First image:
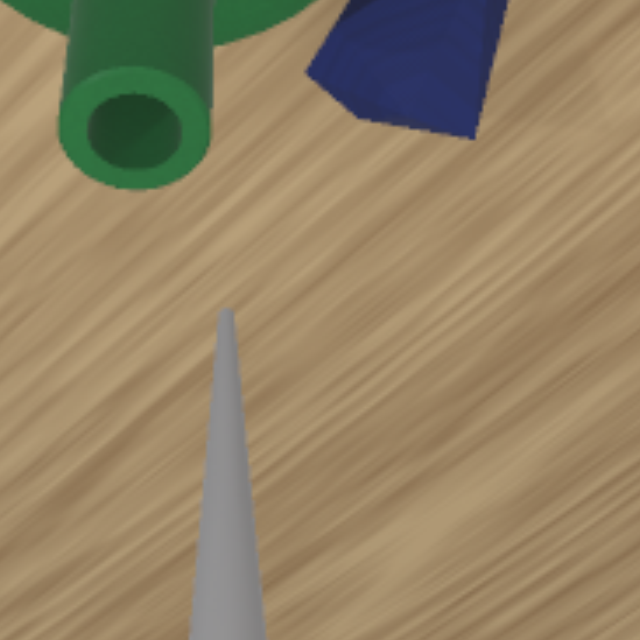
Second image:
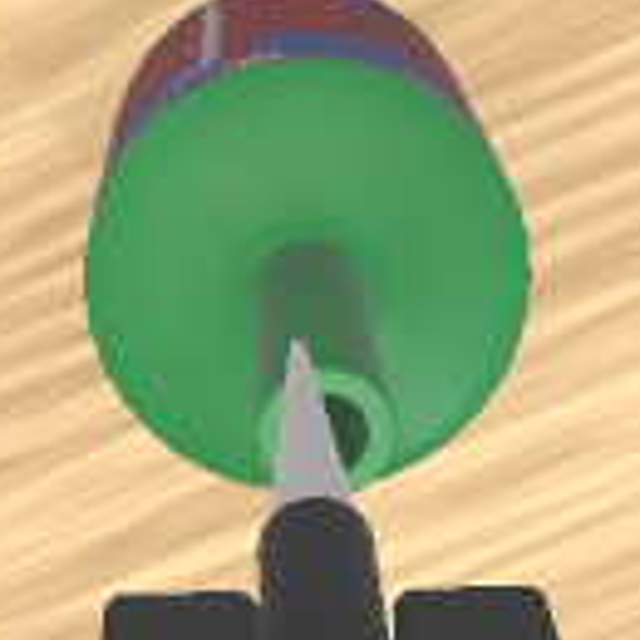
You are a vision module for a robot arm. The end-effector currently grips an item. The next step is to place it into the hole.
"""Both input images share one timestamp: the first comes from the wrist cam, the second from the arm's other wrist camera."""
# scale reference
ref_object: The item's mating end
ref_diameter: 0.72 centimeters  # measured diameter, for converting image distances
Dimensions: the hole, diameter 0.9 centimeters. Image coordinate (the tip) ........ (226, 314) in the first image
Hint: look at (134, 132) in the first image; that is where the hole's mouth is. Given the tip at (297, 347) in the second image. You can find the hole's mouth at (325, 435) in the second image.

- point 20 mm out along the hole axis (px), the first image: (124, 272)
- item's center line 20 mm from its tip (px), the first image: (227, 473)
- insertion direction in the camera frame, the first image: [-0.01, -0.53, 0.85]
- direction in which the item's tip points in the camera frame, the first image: [-0.01, -0.54, 0.84]
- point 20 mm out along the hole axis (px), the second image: (335, 510)
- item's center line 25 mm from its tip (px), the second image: (306, 438)
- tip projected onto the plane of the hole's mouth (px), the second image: (293, 306)
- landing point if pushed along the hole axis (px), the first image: (226, 224)

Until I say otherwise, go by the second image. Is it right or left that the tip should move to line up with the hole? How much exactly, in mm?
1.8 mm right

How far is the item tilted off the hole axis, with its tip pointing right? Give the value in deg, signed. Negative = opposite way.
0

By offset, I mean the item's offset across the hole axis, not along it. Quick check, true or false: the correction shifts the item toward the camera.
False

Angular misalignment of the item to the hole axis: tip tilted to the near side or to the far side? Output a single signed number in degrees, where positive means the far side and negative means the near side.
0

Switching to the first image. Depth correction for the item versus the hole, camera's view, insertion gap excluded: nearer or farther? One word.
nearer
